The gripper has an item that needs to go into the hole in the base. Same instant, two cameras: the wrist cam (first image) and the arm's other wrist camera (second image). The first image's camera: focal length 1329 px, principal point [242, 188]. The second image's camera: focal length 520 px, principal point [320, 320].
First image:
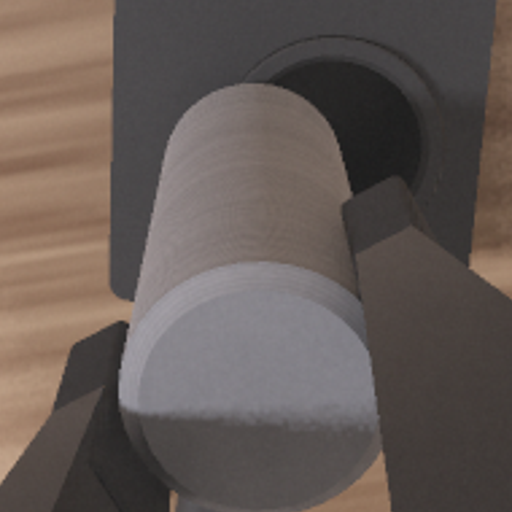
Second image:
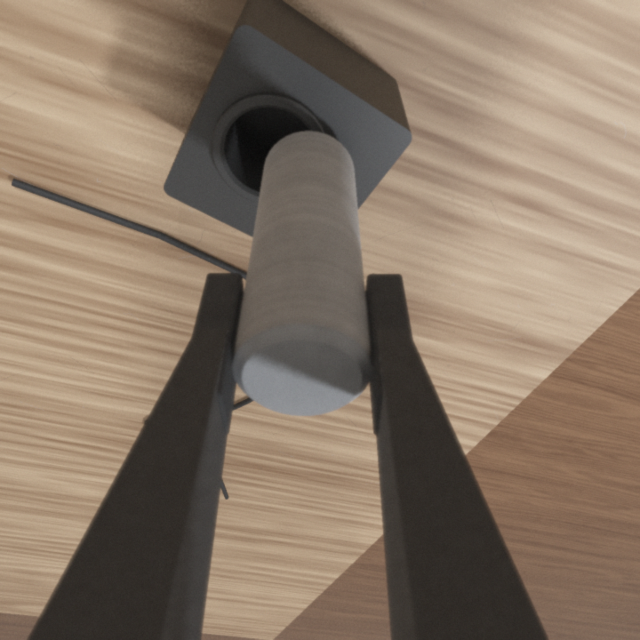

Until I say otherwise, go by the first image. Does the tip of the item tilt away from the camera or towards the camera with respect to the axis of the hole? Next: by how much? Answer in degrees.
0.0 deg
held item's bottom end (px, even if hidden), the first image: [252, 166]
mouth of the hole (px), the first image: [332, 150]
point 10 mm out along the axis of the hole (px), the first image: [336, 169]
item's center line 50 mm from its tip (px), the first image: [256, 286]
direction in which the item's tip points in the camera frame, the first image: [0.00, -0.29, 0.96]
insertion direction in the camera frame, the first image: [0.00, -0.29, 0.96]
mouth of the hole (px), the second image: [270, 155]
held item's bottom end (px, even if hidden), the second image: [309, 171]
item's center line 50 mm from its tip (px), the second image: [305, 278]
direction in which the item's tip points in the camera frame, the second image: [0.00, -0.70, 0.71]
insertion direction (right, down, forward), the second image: [0.00, -0.70, 0.71]
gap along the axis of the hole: 2 mm
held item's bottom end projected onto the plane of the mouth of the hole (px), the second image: [309, 168]
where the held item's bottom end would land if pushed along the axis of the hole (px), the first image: [252, 163]
